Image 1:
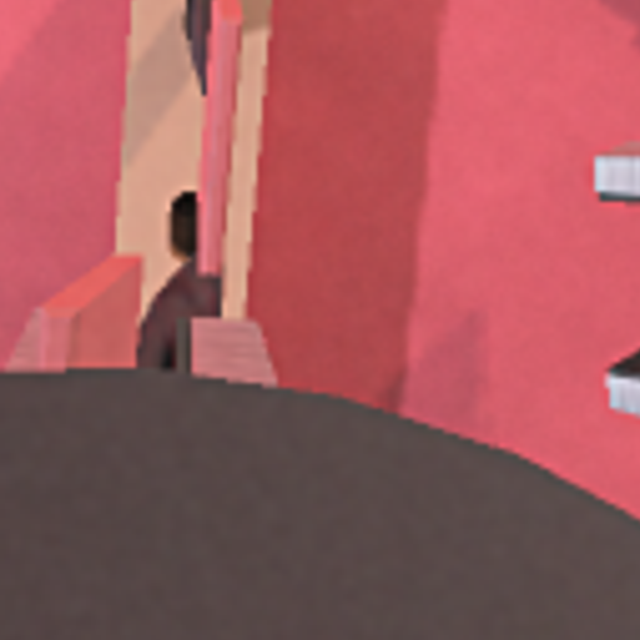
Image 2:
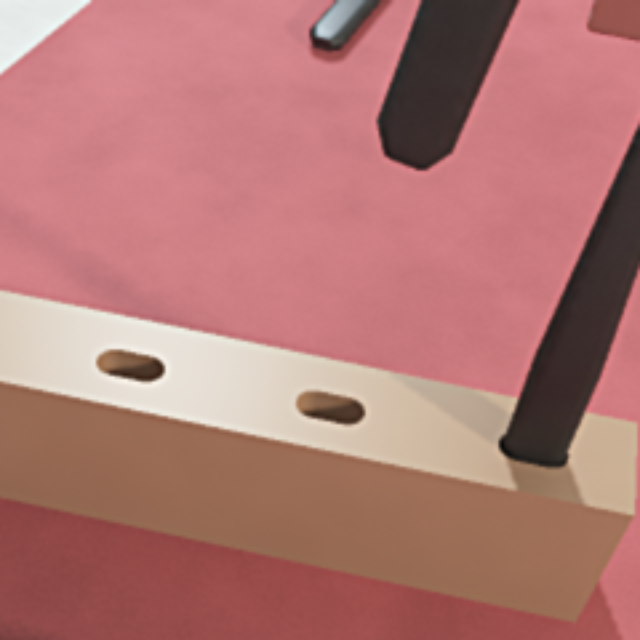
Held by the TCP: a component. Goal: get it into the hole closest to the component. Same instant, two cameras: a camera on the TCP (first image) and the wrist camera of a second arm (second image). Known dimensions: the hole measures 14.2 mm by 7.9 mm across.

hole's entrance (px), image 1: (189, 227)
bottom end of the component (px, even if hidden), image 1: (204, 289)
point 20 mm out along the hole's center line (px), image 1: (190, 256)
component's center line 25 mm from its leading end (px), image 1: (192, 307)
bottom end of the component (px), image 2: (405, 159)
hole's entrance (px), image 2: (330, 407)
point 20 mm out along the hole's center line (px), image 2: (343, 328)
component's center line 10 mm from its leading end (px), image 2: (430, 97)
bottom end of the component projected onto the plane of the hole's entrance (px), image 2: (355, 418)
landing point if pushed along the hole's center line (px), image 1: (200, 200)

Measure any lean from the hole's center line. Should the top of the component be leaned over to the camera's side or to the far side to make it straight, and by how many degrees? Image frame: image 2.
To the camera's side, 5 degrees.

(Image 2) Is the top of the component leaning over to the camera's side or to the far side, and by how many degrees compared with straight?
To the far side, 5 degrees.

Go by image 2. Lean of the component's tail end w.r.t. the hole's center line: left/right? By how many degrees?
11° right

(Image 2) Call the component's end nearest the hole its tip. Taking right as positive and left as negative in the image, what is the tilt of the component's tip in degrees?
-11°

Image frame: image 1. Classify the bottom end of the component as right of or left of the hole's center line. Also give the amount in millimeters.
2.0 mm right

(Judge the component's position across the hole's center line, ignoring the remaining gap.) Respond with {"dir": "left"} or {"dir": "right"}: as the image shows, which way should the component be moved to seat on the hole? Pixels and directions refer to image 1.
{"dir": "left"}

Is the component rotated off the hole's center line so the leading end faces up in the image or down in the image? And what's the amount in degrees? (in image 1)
11° down

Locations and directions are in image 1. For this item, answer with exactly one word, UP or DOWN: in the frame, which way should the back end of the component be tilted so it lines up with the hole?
DOWN
